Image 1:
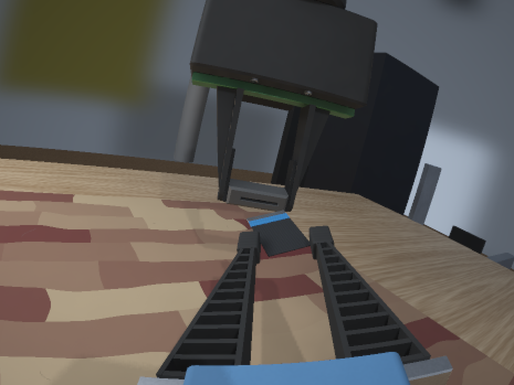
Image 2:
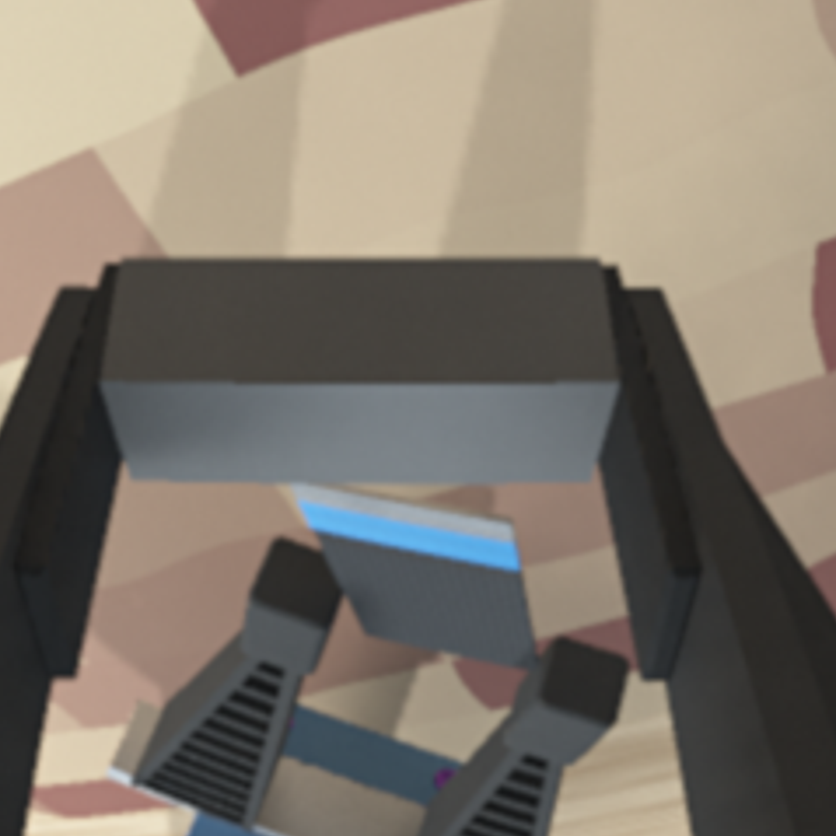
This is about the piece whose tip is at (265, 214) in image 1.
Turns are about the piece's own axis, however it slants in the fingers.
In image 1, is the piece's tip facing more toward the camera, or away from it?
Away
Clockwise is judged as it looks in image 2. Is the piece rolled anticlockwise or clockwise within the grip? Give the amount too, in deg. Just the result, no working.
1° anticlockwise
